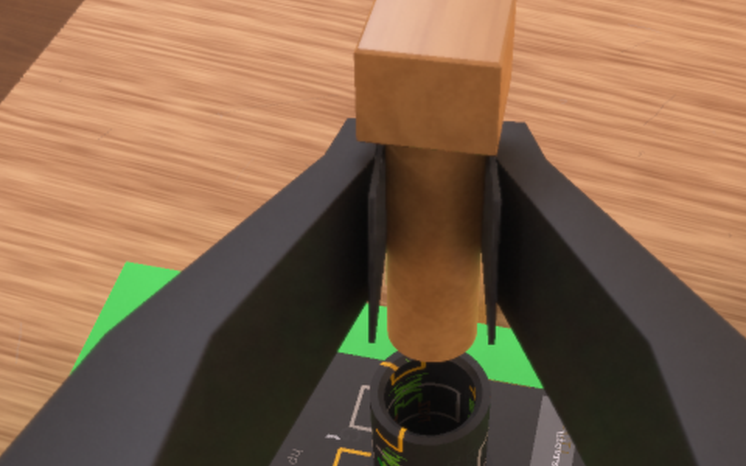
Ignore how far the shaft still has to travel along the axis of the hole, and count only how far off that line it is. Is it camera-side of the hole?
No.

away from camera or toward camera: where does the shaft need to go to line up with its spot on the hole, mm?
toward camera, 6.7 mm

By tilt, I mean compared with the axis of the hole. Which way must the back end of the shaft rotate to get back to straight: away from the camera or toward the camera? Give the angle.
Toward the camera, 9°

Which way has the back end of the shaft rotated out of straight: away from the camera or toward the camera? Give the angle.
Away from the camera, 9°
